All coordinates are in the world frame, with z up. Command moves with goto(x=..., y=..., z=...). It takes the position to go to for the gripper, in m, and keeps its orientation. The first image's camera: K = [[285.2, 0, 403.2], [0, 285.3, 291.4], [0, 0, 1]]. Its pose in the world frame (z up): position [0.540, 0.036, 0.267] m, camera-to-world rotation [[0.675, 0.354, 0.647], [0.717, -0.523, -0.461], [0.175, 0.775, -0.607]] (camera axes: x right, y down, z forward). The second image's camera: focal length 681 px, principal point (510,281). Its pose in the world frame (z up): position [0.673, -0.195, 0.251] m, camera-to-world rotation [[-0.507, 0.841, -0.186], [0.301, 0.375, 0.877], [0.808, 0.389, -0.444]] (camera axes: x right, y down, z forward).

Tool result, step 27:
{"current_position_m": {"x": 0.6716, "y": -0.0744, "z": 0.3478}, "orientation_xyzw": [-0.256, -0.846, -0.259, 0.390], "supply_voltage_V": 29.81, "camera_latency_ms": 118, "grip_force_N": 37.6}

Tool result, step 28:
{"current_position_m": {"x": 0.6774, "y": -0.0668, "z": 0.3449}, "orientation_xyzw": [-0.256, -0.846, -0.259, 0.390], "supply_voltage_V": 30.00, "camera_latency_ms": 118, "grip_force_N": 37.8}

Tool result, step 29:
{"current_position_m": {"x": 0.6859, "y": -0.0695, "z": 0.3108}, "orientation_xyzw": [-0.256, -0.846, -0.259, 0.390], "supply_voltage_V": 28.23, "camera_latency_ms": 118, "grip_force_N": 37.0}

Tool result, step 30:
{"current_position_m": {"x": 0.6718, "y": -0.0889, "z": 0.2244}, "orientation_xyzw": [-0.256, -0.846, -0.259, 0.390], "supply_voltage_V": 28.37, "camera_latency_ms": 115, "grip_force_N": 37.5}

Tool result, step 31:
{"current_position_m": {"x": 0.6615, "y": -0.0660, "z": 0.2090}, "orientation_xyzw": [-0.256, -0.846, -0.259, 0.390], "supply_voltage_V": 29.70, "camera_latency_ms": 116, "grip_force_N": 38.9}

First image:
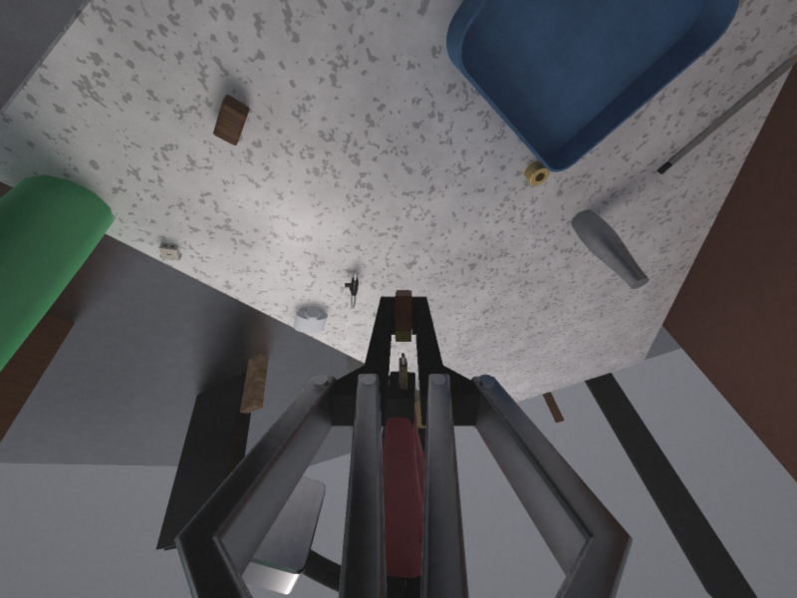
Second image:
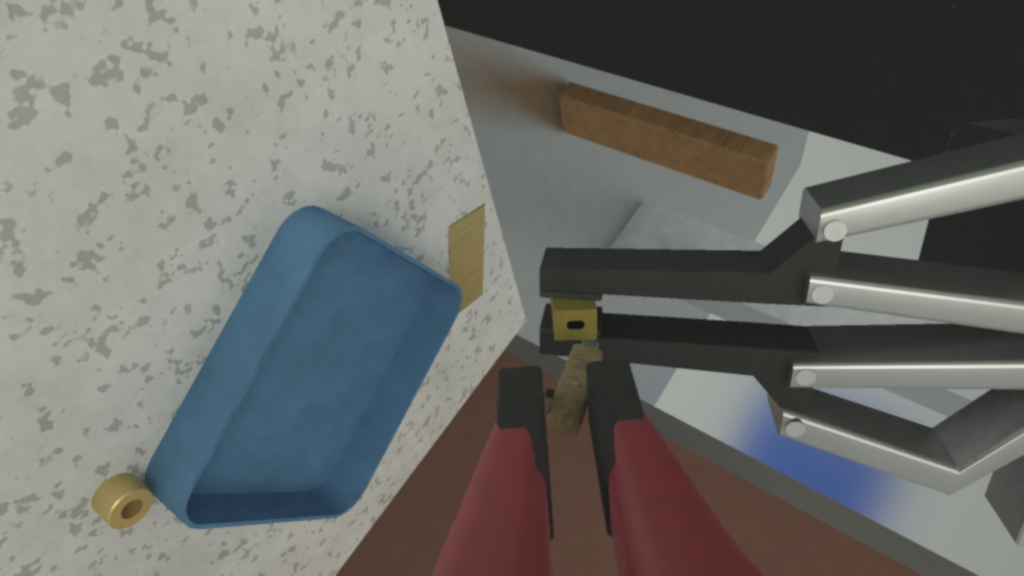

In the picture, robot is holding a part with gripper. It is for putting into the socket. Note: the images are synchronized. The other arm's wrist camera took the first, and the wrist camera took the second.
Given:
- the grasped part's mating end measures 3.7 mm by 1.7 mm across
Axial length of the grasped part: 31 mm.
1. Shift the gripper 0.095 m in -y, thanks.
goto(x=0.6615, y=-0.1610, z=0.2090)
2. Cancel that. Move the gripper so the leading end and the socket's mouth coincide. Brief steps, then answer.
Now at {"x": 0.6615, "y": -0.0660, "z": 0.2090}
Move by {"x": -0.0031, "y": 0.0050, "z": -0.0071}
x: 0.6615 - 0.0031 = 0.6584
y: -0.0660 + 0.0050 = -0.0610
z: 0.2090 - 0.0071 = 0.2019
Final answer: goto(x=0.6584, y=-0.0610, z=0.2019)
